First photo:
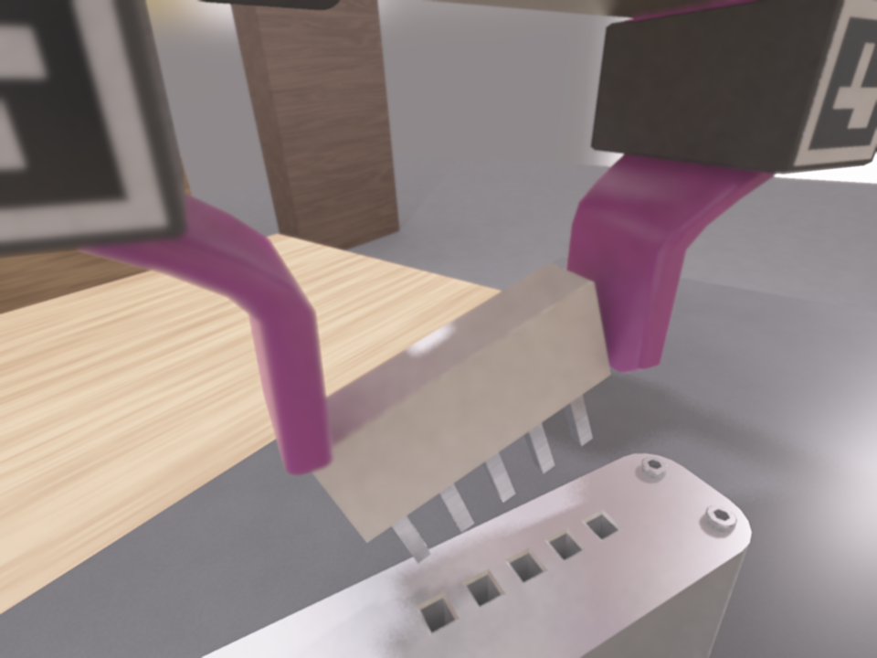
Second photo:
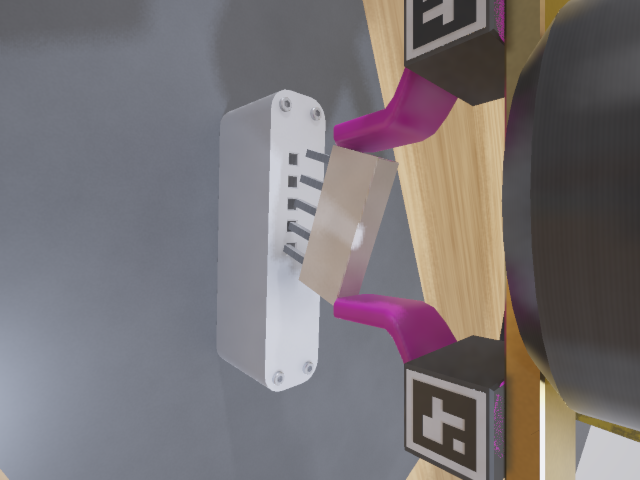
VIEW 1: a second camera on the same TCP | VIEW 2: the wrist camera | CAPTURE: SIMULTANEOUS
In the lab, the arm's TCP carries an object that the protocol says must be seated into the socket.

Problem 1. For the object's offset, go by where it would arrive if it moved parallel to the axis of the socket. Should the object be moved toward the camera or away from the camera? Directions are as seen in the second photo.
away from the camera
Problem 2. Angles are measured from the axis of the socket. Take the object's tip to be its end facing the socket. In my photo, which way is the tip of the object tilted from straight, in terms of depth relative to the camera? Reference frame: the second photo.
Away from the camera
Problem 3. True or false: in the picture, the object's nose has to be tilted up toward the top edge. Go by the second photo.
False
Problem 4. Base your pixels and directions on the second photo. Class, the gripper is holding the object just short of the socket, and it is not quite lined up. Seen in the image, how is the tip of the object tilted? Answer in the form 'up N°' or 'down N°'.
up 18°
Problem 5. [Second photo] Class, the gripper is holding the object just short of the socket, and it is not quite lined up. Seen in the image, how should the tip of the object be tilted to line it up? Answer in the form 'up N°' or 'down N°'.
down 18°
